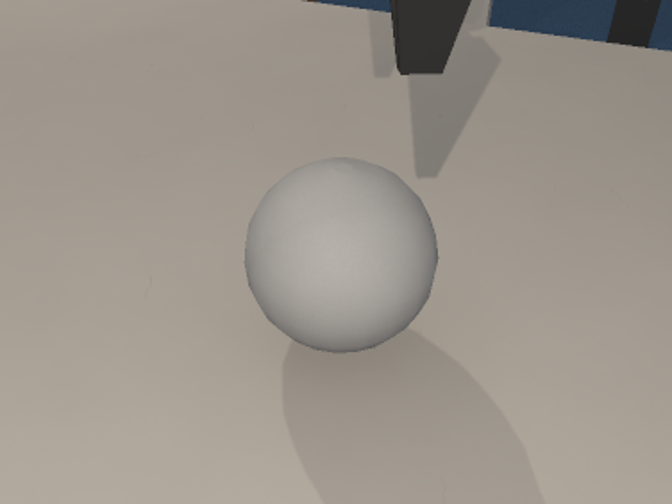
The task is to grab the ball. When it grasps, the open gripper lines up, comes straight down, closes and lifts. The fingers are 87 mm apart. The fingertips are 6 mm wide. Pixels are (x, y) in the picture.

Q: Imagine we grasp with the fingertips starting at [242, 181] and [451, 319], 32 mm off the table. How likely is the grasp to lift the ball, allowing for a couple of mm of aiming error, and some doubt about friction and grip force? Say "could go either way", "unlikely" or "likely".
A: likely
